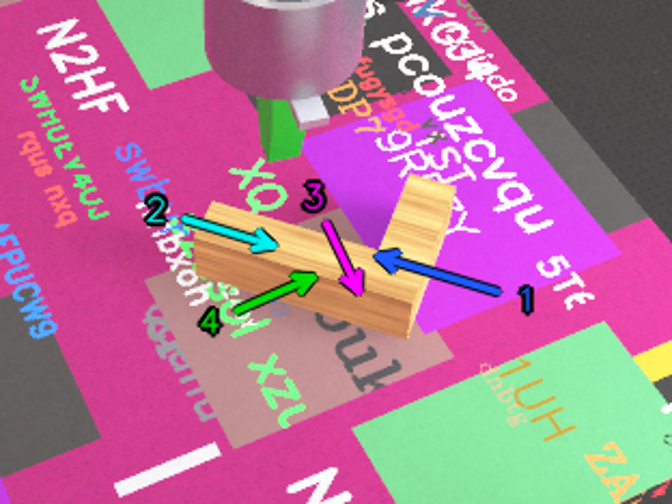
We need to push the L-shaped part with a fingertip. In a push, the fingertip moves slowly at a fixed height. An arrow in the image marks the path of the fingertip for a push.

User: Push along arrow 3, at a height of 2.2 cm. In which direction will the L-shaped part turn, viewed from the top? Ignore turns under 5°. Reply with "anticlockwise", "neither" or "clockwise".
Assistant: anticlockwise
